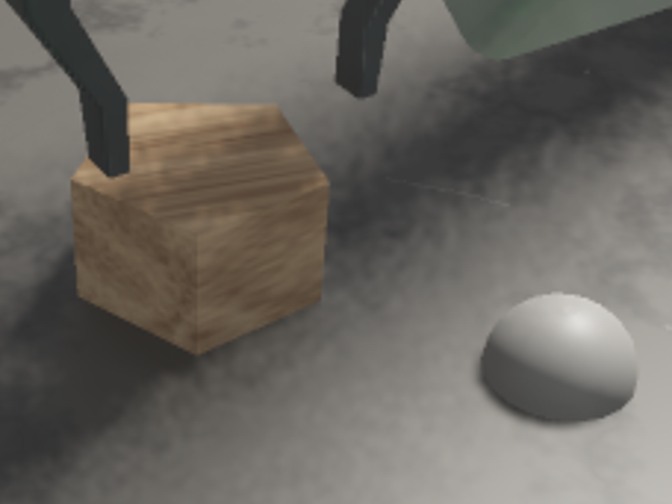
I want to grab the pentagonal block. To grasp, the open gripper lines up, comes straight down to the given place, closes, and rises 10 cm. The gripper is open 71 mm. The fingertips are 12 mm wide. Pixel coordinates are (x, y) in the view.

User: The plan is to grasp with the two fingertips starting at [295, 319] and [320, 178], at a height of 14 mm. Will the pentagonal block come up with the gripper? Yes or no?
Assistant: No
